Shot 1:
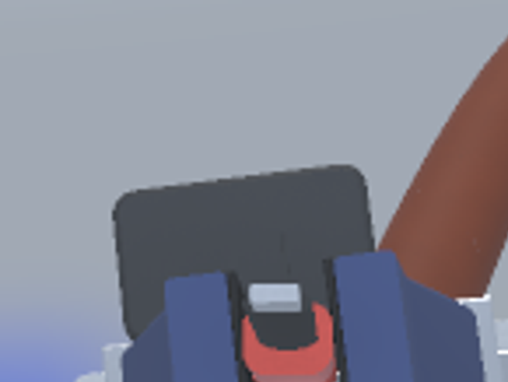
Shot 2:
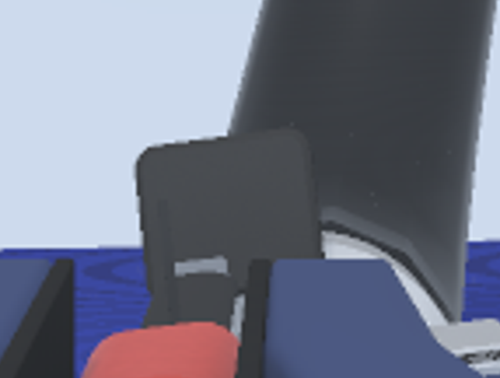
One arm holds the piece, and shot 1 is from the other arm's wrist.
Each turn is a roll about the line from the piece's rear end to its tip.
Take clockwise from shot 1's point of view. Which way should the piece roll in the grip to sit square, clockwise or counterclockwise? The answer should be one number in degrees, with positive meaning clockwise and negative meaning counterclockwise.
-7
